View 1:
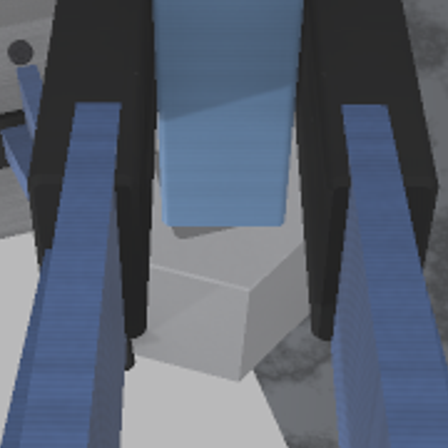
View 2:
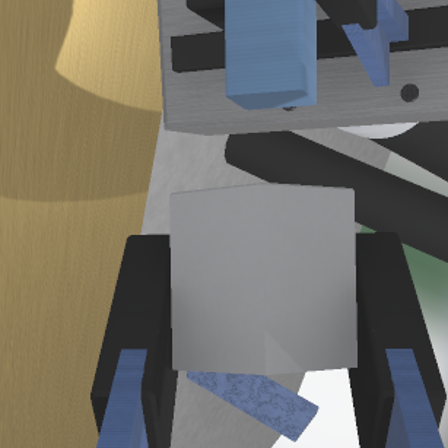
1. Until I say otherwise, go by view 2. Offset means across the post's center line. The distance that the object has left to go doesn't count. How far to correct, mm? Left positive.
-2 mm

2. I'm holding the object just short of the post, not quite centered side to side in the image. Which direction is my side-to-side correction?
Rightward.

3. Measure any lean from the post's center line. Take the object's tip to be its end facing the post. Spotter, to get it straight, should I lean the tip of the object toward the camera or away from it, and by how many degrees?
Toward the camera, 3.9°

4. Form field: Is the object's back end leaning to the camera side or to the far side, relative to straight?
The back end leans 3.9° to the camera side.

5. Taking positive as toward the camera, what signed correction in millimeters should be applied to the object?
-11 mm

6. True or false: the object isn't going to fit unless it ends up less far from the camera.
False

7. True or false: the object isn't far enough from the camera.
True
